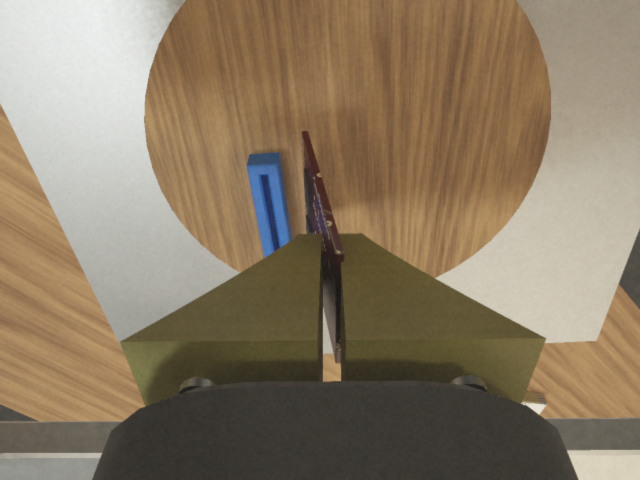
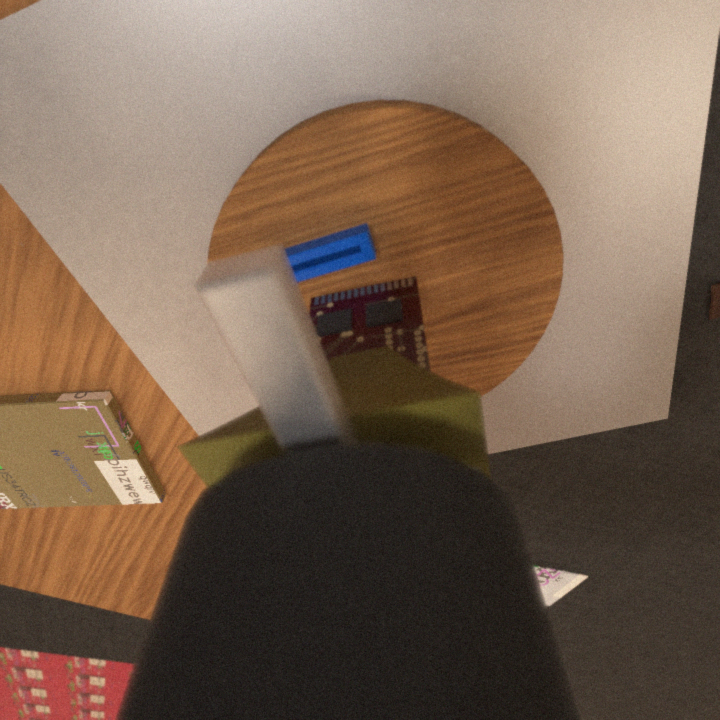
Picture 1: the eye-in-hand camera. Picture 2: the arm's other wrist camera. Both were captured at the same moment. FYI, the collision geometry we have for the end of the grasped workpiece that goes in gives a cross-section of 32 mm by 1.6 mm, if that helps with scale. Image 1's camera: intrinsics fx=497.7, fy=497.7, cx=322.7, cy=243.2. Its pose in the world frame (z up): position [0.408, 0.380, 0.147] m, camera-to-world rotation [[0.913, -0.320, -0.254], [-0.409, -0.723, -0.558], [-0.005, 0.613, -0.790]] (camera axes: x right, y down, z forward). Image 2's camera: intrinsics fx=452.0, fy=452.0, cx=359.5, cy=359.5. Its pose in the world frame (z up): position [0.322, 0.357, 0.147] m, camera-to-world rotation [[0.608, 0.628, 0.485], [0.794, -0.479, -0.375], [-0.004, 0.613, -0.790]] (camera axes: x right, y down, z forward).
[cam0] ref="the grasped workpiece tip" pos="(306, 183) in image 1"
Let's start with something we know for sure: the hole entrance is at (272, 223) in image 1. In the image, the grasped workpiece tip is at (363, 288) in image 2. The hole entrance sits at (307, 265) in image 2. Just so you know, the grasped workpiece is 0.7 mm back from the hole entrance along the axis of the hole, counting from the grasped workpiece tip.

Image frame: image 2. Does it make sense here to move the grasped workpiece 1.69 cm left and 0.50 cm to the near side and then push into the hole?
No. Swing the grasped workpiece's rear end 9° to the near side, pivoting on its tip. Twist it 3° counterclockwise, as seen from its rear end. Then make that move, and guide it straight in.

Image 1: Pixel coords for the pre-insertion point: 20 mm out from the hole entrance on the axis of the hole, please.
(265, 268)

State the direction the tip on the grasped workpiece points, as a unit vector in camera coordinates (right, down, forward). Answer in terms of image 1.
[-0.16, -0.63, 0.76]

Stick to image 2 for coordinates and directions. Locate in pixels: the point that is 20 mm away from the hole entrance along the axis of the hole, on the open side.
(299, 301)

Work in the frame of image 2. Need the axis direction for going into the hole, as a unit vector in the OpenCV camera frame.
[0.00, -0.61, 0.79]

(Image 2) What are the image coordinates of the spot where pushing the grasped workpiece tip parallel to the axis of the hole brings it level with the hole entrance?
(363, 287)

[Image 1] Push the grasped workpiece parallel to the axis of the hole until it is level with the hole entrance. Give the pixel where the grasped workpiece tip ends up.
(306, 182)
